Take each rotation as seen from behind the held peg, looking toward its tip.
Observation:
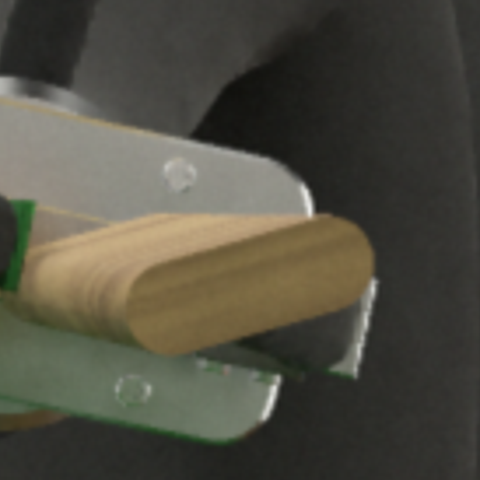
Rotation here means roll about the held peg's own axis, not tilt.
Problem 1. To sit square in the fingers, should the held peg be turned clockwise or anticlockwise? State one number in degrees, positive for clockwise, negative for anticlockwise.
-28
